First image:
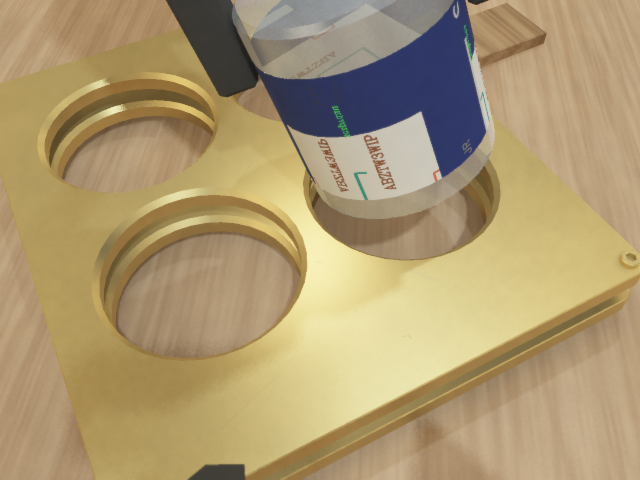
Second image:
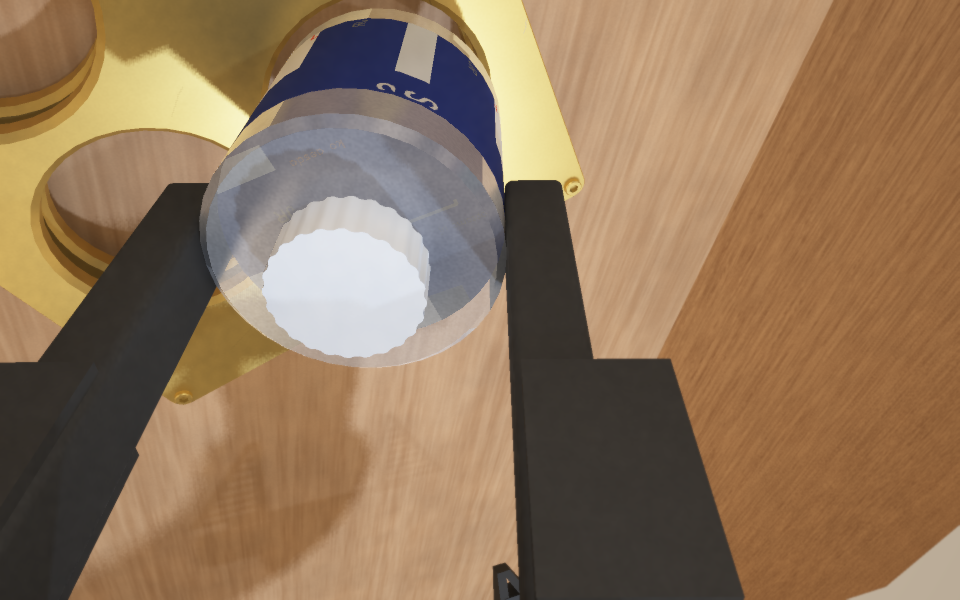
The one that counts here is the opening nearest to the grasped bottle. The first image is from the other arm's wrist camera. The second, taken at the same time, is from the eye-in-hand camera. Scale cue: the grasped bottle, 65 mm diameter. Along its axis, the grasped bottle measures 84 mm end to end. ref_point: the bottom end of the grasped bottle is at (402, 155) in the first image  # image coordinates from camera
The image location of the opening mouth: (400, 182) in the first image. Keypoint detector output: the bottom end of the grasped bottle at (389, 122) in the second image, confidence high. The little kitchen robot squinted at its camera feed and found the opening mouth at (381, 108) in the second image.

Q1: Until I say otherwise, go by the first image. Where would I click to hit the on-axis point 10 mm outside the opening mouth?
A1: (402, 162)

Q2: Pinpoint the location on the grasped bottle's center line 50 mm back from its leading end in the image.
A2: (358, 33)

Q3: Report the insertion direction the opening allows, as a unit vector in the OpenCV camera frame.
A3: [0.03, 0.63, 0.78]

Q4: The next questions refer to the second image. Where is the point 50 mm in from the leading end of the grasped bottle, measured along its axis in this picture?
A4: (367, 209)

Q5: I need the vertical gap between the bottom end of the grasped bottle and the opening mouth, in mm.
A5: 11.9 mm

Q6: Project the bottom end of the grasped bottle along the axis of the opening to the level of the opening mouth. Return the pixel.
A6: (381, 102)

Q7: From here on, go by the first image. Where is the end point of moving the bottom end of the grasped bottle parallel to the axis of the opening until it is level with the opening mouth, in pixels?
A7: (399, 178)

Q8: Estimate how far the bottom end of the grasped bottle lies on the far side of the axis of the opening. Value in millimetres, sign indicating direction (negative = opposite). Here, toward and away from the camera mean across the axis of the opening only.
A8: 2.0

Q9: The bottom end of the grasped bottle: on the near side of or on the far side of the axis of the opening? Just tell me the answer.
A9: far side

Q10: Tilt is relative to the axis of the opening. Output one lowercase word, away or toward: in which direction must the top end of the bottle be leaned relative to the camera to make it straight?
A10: toward

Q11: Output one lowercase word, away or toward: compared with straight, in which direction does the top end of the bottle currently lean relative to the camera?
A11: away

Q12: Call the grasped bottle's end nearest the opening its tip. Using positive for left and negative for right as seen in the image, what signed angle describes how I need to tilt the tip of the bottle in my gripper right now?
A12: 19°

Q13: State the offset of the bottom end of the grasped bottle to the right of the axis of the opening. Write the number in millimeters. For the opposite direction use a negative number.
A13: -0.5

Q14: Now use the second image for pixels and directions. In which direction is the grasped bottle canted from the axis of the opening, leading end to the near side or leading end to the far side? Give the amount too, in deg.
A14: far side, 12°

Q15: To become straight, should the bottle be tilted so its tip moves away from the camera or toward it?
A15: It should be tilted so its tip moves toward the camera.
